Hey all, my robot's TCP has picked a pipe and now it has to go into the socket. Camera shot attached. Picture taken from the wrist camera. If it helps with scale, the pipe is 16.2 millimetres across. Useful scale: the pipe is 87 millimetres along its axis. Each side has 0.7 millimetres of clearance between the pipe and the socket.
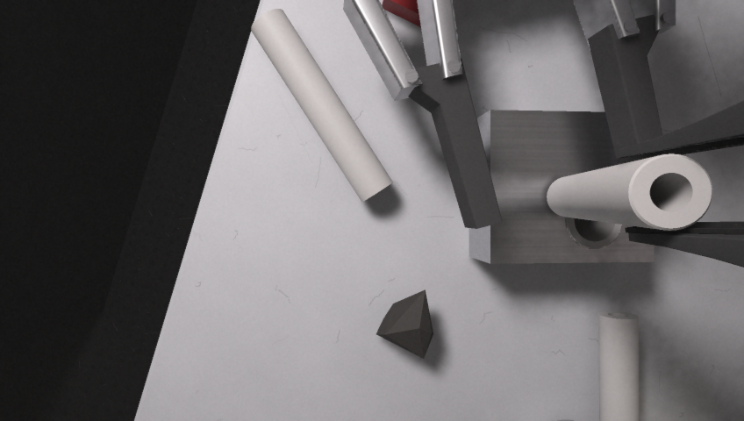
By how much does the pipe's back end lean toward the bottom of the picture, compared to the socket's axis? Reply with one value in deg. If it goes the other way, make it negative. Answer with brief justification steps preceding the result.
Tip at (568, 196)
50 mm back along its center line: (610, 194)
If it were straight, that would be at (658, 191)
The difference has a component of 2.8 px toward the bottom of the picture
At about 3.45 px/mm, that's 2.8 / 3.45 = 0.8 mm
Its back end leans asin(0.8 / 50) = 1° that way, so its tip points toward the top of the picture
So: +1

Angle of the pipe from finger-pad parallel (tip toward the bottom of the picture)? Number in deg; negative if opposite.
+1

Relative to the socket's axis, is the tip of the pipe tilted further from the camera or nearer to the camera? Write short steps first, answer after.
If it were straight, the pipe would be seen about 29° from end-on
It's seen about 13° from end-on
Its back end leans 29 - 13 = 16° nearer to the camera, so its tip points further from the camera
So: Further

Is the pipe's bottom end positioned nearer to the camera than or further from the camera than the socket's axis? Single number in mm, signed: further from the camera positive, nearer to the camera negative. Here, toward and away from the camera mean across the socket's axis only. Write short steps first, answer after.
Tip at (568, 196), socket at (595, 219)
Gap along the axis ≈ 2.3 mm
Pushed straight in, it lands at (565, 196)
Its miss has a component of 29.6 px nearer to the camera
Scale that way ≈ 2.37 px/mm
Offset = 29.6 / 2.37 = 12.5 mm
So: -12.5
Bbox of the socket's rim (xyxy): [574, 198, 615, 241]
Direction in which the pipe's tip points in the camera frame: [0.18, -0.02, 0.98]
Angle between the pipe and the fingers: 28 degrees
